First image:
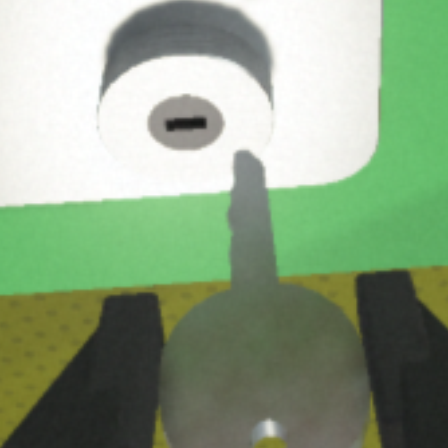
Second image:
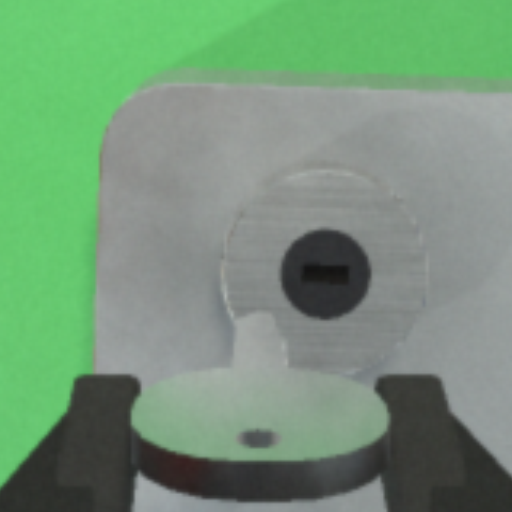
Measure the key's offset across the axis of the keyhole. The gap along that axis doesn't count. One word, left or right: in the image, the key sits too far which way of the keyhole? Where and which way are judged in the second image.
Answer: left
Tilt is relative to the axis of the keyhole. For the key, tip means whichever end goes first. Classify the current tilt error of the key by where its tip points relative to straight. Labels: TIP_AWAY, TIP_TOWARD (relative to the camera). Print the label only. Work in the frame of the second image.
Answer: TIP_AWAY
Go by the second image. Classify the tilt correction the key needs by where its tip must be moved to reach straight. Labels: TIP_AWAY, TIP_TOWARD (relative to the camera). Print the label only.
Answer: TIP_TOWARD
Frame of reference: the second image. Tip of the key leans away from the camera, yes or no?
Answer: Yes
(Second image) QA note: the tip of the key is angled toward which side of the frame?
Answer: Right
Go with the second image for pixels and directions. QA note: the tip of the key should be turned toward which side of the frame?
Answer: Left
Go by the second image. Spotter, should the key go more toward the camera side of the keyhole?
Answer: Yes
